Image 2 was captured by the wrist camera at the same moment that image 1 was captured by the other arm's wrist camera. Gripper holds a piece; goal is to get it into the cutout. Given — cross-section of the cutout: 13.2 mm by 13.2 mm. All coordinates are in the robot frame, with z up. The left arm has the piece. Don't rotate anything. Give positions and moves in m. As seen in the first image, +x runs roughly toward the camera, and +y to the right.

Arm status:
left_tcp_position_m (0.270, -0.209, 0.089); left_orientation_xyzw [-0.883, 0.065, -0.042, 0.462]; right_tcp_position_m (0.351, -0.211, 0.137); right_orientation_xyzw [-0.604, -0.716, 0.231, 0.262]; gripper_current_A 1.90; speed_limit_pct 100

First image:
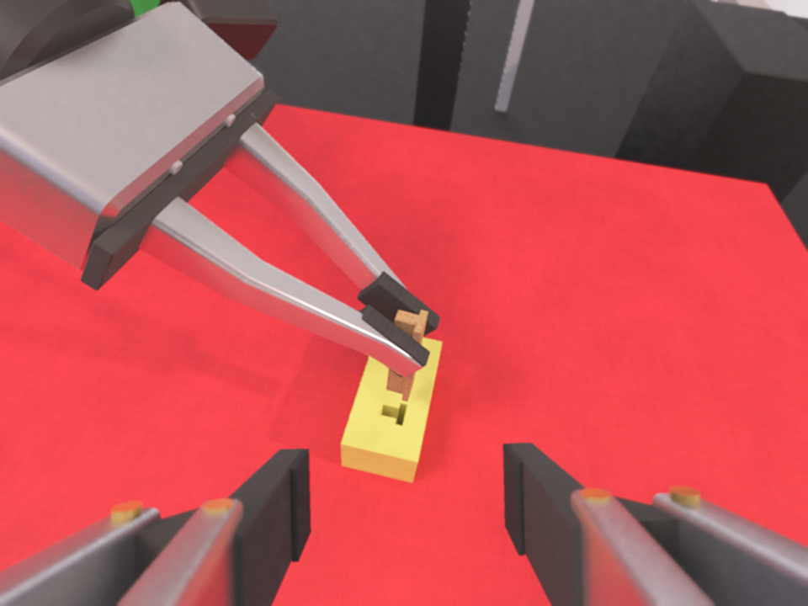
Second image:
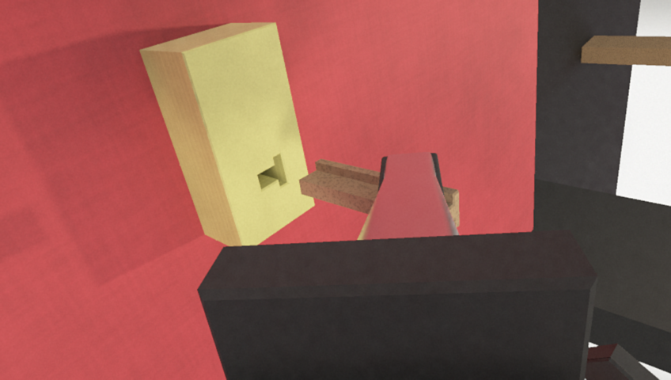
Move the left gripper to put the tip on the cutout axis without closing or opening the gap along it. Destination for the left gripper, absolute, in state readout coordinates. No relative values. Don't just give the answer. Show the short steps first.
Now at (0.270, -0.209, 0.089)
Move by (0.002, -0.001, 0.000)
x: 0.270 + 0.002 = 0.272
y: -0.209 - 0.001 = -0.210
z: 0.089 + 0.000 = 0.089
Final answer: (0.272, -0.210, 0.089)
